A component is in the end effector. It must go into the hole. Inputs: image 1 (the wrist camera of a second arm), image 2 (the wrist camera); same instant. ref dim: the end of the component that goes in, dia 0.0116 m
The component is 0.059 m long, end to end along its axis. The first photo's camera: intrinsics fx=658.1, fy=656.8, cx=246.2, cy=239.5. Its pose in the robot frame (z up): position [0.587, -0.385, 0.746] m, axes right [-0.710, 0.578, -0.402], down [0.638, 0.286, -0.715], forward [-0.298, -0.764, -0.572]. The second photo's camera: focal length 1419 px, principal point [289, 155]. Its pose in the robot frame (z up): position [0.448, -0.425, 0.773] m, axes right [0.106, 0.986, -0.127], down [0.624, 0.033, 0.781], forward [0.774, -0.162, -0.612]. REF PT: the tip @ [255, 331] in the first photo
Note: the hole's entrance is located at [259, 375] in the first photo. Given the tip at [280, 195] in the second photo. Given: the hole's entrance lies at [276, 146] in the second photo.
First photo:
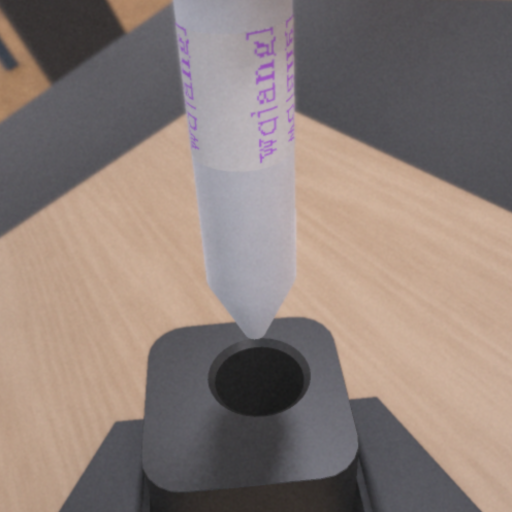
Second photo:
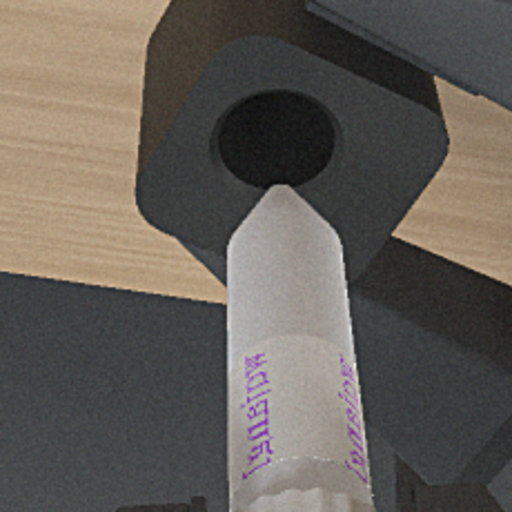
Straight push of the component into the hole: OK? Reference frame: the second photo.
Yes. It's lined up and straight, so slide it straight in.
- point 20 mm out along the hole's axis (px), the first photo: [251, 269]
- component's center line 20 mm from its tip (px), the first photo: [247, 212]
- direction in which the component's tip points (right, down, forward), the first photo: [0.06, 0.80, 0.60]
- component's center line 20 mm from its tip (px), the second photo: [288, 317]
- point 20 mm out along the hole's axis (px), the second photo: [284, 257]
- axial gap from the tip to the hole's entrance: 9 mm
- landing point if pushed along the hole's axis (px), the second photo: [277, 148]
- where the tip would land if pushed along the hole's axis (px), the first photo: [258, 375]
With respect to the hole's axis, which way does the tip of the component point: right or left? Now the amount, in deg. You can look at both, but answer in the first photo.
0°
